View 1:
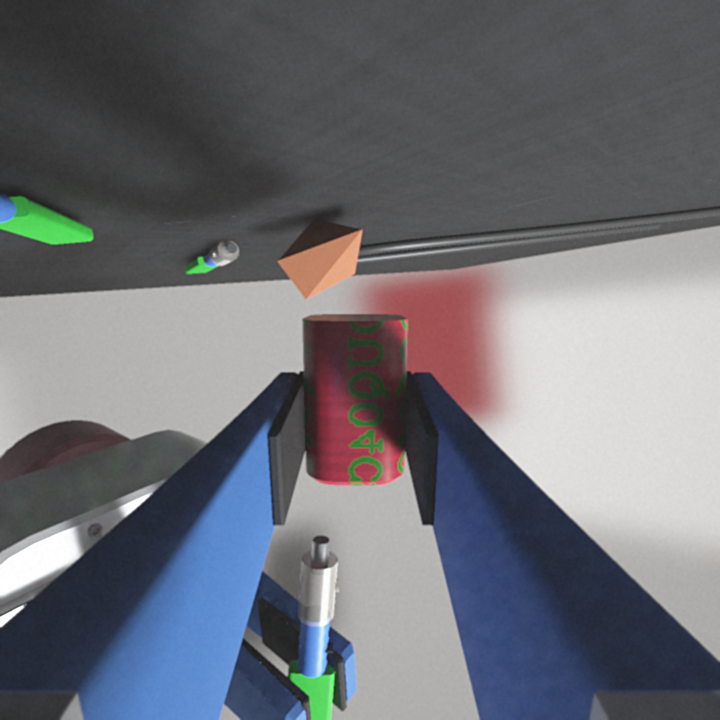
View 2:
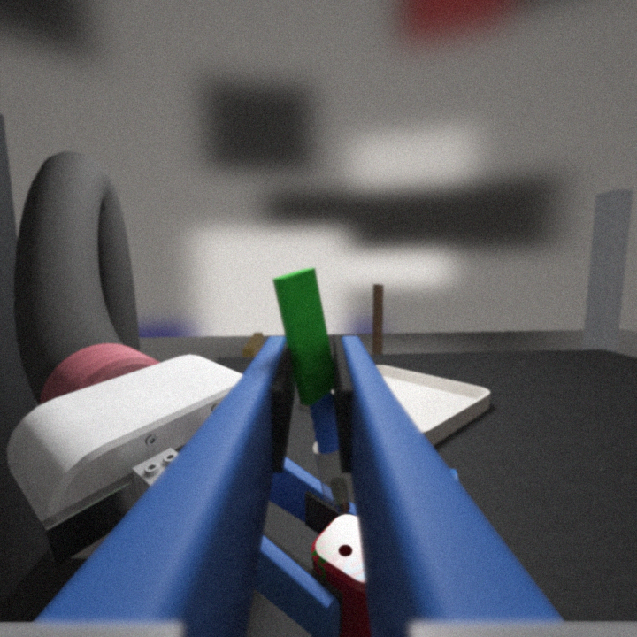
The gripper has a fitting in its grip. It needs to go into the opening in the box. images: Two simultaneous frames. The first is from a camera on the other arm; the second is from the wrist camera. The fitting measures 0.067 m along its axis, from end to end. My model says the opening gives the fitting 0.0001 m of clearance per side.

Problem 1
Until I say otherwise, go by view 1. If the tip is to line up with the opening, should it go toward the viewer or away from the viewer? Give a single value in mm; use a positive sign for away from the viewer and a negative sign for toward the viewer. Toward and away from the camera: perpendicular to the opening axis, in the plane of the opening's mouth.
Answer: -5
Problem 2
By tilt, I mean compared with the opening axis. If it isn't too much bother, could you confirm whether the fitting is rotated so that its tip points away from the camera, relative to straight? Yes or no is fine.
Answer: Yes
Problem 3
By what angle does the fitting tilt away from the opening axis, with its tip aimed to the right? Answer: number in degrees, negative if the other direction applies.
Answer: 5
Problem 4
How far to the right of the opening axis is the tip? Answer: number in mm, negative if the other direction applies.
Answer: -5
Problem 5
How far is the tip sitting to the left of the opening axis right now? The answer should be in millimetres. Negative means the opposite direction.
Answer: 5
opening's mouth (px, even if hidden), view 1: (340, 465)
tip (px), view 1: (321, 539)
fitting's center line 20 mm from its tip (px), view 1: (315, 612)
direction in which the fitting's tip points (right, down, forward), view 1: [0.08, -0.99, -0.08]
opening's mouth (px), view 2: (345, 550)
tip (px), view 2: (343, 507)
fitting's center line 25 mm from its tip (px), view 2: (326, 429)
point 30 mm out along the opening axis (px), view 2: (340, 467)
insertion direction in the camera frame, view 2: [0.07, 0.97, 0.23]
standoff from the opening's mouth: 22 mm
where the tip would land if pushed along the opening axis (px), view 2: (347, 570)
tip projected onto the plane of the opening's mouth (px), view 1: (319, 458)
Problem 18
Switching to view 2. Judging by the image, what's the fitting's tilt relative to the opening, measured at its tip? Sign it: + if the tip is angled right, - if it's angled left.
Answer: 7°
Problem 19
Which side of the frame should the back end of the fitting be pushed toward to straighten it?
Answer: Right
